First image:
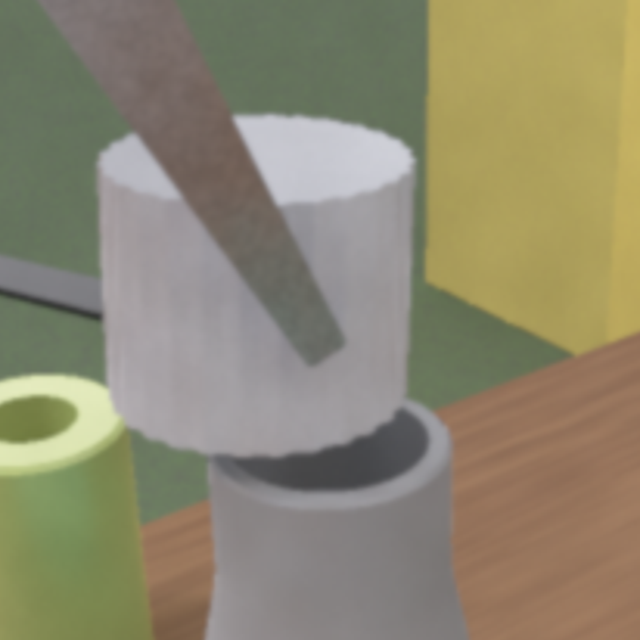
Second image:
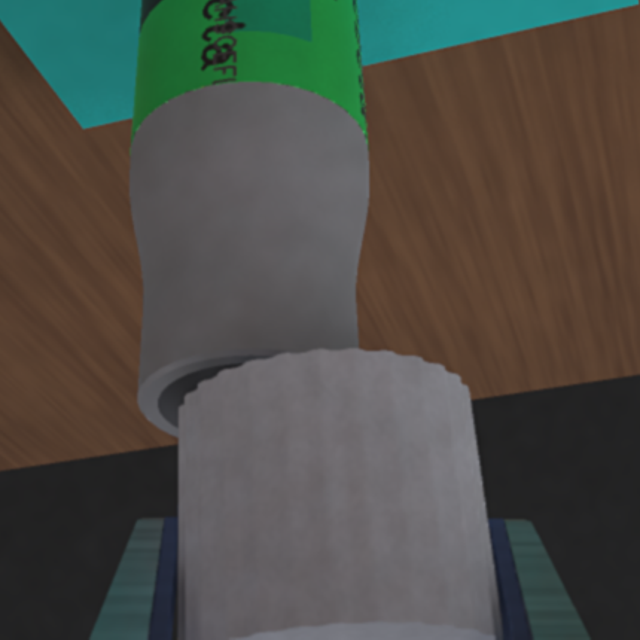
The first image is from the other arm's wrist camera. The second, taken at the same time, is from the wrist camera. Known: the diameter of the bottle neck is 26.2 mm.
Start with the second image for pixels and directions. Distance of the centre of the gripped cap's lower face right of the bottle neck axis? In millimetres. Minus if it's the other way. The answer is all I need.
8.5

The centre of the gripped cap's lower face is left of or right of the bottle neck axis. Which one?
right
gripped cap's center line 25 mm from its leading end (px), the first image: (256, 166)
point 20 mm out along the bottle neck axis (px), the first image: (324, 265)
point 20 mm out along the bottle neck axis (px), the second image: (250, 581)

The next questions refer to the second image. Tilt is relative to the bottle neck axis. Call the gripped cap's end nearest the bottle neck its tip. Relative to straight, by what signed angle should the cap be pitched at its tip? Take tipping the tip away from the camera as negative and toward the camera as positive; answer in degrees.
-3°

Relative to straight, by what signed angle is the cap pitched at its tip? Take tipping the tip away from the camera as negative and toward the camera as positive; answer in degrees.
+3°
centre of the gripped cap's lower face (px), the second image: (324, 410)
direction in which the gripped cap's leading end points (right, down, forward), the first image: [-0.06, 0.89, 0.46]

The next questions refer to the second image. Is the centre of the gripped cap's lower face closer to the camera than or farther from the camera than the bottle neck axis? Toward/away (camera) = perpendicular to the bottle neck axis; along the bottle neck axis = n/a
closer

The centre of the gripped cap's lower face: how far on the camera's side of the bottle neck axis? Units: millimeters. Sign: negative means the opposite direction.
5.2
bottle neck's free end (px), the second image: (250, 405)
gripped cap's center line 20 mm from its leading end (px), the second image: (337, 598)
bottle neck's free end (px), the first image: (329, 440)
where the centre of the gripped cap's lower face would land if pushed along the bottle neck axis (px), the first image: (258, 413)
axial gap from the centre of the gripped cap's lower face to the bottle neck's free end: 3.2 mm
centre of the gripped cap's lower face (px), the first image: (257, 387)
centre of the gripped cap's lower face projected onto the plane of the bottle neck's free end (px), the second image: (323, 383)
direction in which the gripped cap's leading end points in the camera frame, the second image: [-0.05, -0.81, 0.59]
